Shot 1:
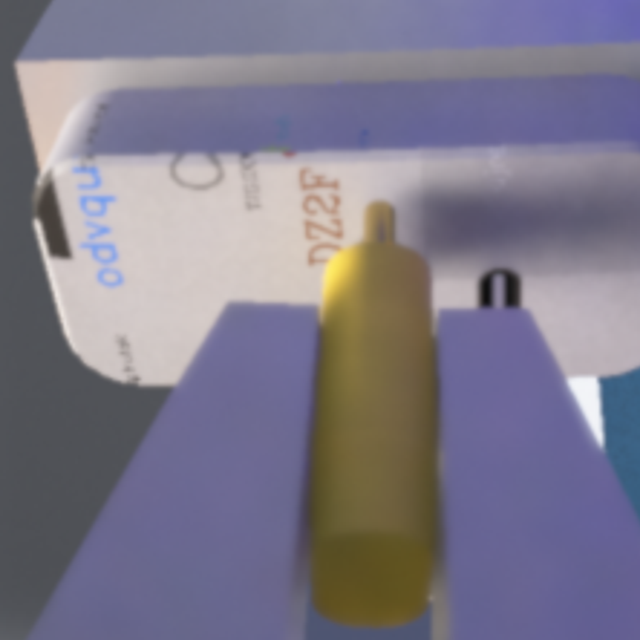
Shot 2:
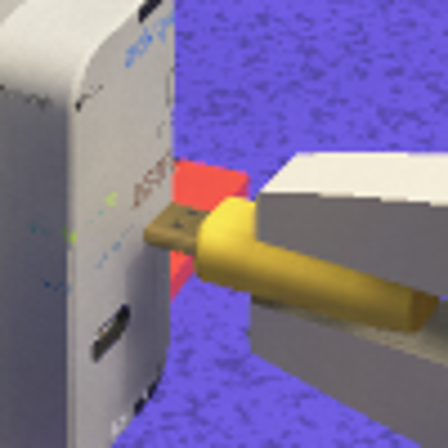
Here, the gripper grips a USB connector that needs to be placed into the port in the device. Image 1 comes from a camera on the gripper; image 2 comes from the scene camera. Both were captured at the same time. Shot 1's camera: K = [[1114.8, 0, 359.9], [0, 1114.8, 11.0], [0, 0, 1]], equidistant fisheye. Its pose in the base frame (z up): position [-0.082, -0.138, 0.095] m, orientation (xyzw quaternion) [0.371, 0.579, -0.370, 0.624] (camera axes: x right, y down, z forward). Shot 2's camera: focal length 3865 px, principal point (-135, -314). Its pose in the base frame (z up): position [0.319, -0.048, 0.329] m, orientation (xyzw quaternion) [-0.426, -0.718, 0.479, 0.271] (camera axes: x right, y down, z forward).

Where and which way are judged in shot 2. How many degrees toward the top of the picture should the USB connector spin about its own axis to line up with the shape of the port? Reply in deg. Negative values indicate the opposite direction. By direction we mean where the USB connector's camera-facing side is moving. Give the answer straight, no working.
-4

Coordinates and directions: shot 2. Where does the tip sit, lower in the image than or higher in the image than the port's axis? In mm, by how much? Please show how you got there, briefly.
Tip at (157, 222), port at (110, 332)
Gap along the axis ≈ 1.3 mm
Pushed straight in, it lands at (147, 219)
Its miss has a component of 118.8 px toward the top of the picture
Scale that way ≈ 8.89 px/mm
Offset = 118.8 / 8.89 = 13.4 mm
So: 13.4 mm higher

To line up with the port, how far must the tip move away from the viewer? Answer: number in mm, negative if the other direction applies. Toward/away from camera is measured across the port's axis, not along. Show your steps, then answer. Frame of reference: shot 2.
Shot 2: tip at (157, 222), port at (110, 332)
Shot 1: tip at (378, 239), port at (498, 310)
Let g be the gap along the axis, d the offset away from shot 2's camera, and s the offset downward in shot 2
s ≈ -13.4 mm
In shot 2 it looks 1.9 mm out along the axis: 0.93 g + 0.37 d + 0.01 s = 1.9
In shot 1 it looks -6.6 mm out along the axis: 0.67 g - 0.57 d + 0.47 s = -6.6
Solving: g = 1.3 mm, d = 2.1 mm
So: -2.1

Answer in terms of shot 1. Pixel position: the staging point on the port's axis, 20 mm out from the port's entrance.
(516, 492)

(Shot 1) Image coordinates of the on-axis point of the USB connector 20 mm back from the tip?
(374, 426)

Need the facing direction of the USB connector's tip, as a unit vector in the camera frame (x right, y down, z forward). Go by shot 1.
[0.03, -0.45, 0.89]

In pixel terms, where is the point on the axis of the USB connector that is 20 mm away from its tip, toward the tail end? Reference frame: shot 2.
(320, 266)

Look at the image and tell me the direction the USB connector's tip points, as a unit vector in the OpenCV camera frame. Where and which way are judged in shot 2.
[-0.87, -0.18, 0.45]

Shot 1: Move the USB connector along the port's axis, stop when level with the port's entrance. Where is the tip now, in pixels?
(379, 229)

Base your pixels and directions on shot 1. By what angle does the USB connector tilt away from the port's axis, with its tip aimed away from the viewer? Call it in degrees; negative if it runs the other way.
0

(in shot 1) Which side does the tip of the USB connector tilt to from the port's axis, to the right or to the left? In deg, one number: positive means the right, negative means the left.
0
